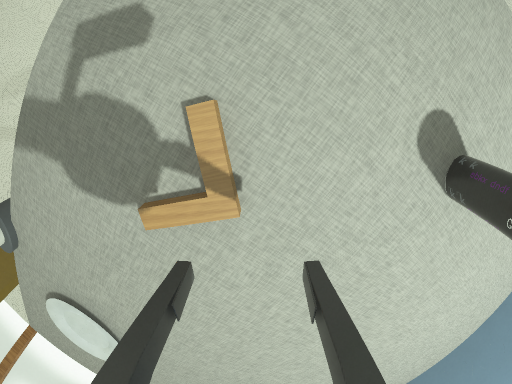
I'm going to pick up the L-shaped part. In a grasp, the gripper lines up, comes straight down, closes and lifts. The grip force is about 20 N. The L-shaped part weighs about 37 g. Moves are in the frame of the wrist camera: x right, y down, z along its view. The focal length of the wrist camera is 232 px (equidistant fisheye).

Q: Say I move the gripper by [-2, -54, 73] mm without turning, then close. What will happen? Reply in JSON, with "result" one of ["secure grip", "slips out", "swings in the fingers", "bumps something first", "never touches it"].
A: {"result": "bumps something first"}

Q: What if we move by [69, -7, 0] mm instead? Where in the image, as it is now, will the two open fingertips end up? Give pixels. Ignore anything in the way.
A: [311, 258] and [404, 249]

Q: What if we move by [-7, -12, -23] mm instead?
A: [166, 260] and [298, 262]

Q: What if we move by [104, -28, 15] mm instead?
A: [357, 218] and [429, 213]

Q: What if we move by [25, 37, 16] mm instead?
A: [238, 312] and [331, 308]
